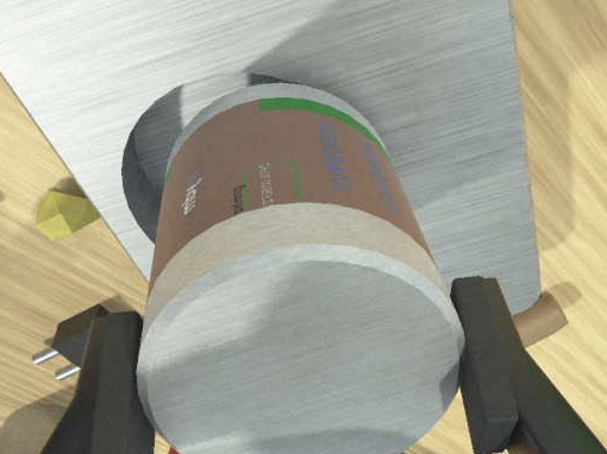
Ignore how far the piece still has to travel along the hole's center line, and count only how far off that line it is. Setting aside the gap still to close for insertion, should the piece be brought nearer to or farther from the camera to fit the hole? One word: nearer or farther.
farther
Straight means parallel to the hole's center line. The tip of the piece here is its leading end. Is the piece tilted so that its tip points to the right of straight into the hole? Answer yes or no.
no
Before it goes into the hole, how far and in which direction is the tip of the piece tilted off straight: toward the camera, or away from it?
6° away from the camera
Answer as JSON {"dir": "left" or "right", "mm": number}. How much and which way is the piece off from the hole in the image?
{"dir": "right", "mm": 9}
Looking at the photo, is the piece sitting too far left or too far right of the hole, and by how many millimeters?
Too far right, 9 mm
